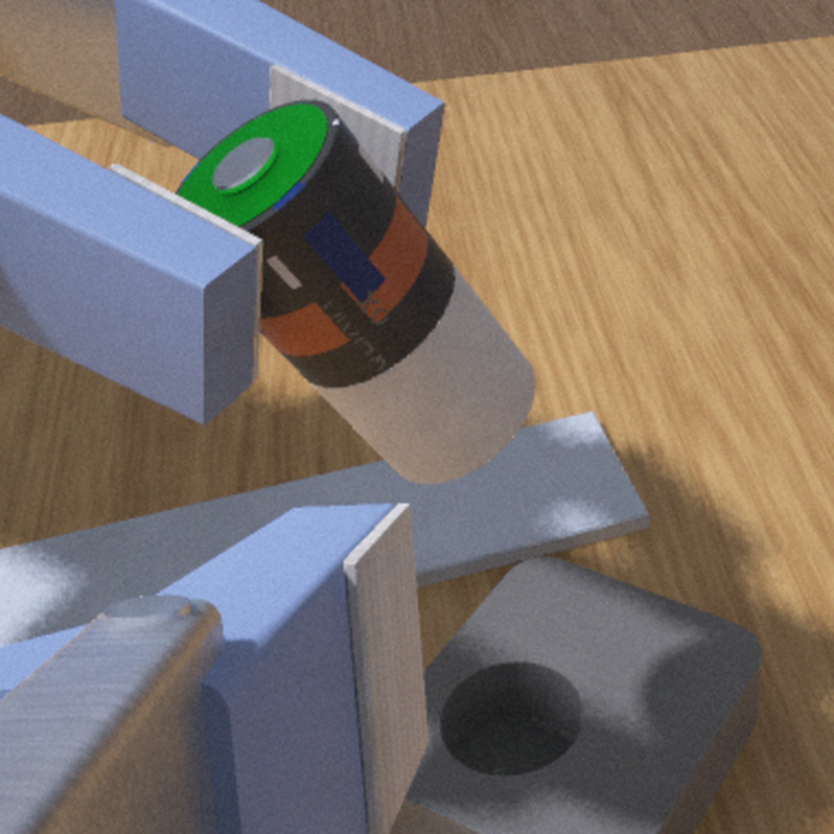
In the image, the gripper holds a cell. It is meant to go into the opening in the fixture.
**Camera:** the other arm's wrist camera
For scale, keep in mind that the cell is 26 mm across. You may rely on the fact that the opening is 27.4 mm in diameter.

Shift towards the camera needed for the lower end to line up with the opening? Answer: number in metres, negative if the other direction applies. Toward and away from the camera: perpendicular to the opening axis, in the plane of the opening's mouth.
-0.0015
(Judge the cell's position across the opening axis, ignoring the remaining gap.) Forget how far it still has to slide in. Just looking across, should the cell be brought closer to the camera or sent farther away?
farther away
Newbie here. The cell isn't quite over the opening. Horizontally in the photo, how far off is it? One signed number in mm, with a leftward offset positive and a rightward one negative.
+1.1 mm
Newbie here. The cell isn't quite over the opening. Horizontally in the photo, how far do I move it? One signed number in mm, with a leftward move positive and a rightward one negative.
-1.1 mm
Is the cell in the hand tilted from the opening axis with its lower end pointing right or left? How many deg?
right, 26°
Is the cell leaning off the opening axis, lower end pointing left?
no
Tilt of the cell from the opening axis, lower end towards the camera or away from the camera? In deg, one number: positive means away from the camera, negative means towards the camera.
5
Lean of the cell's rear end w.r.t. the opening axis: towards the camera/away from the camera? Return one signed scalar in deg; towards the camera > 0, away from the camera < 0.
5
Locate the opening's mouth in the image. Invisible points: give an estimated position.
(511, 716)
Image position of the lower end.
(462, 415)
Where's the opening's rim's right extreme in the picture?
(582, 704)
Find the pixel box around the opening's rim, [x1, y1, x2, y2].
[439, 662, 582, 775]
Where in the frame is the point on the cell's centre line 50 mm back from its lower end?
(248, 169)
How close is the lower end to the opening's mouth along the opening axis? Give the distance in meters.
0.0740 m
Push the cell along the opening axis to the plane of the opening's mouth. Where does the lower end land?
(506, 723)
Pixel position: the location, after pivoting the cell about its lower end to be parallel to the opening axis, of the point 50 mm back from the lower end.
(416, 100)
